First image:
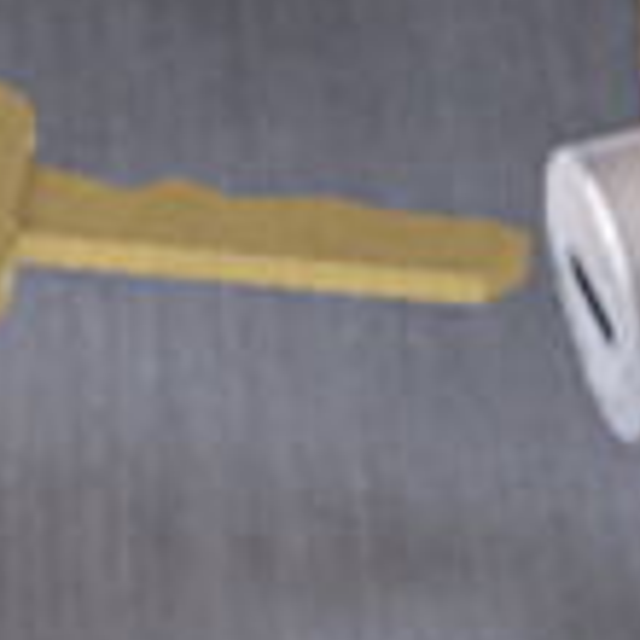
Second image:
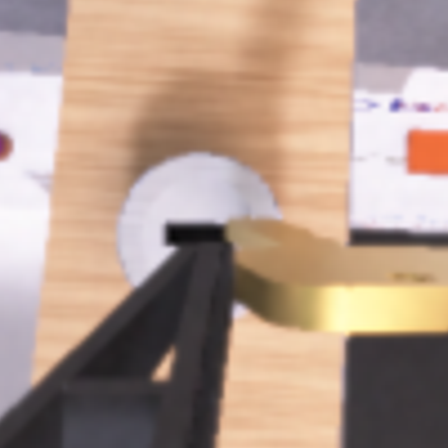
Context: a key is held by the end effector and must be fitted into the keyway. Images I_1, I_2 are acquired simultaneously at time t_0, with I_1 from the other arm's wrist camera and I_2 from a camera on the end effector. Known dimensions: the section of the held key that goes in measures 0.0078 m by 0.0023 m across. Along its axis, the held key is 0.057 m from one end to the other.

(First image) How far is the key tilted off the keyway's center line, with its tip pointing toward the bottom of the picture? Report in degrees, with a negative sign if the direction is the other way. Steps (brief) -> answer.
Tip at x=527, y=258
30 mm back along its center line: x=72, y=214
If it were straight, that would be at x=83, y=376
The difference has a component of 160.8 px toward the top of the picture
At about 15.36 px/mm, that's 160.8 / 15.36 = 10.5 mm
Its back end leans asin(10.5 / 30) = 20° that way, so its tip points toward the bottom of the picture
=> 20
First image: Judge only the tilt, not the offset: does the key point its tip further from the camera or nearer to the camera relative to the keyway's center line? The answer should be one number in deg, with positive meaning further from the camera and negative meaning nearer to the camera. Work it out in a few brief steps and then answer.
If it were straight, the key would be seen about 79° from end-on
It's seen about 83° from end-on
Its back end leans 83 - 79 = 4° further from the camera, so its tip points nearer to the camera
=> -4
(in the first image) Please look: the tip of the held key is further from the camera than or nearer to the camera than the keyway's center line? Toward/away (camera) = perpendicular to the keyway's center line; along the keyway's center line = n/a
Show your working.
Tip at x=527, y=258, keyway at x=592, y=298
Gap along the axis ≈ 2.5 mm
Pushed straight in, it lands at x=562, y=248
Its miss has a component of 16.2 px further from the camera
Scale that way ≈ 3.07 px/mm
Offset = 16.2 / 3.07 = 5.3 mm
=> further
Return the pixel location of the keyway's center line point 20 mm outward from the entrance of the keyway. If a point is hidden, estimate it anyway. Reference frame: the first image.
x=296, y=379
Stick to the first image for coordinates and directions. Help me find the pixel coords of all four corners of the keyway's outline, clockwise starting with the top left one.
x=571, y=241, x=613, y=324, x=614, y=357, x=572, y=273
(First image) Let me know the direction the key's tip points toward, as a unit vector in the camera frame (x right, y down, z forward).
[0.97, 0.11, 0.22]
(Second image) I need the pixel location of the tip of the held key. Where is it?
x=252, y=226
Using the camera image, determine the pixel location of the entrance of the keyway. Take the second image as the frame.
x=199, y=234
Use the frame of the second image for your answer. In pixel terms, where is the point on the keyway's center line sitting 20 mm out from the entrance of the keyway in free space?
x=185, y=213
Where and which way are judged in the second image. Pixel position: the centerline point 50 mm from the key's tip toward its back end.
x=399, y=293
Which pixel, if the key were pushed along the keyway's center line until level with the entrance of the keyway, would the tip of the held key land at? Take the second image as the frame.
x=253, y=228
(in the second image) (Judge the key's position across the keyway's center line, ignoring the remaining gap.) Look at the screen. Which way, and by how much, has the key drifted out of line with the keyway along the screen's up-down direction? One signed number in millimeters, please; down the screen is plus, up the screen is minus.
-0.8 mm
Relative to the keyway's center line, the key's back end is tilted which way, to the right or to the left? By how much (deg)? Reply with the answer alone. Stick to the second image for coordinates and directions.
right, 16 deg
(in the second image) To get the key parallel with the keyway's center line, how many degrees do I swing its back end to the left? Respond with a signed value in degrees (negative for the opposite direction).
16
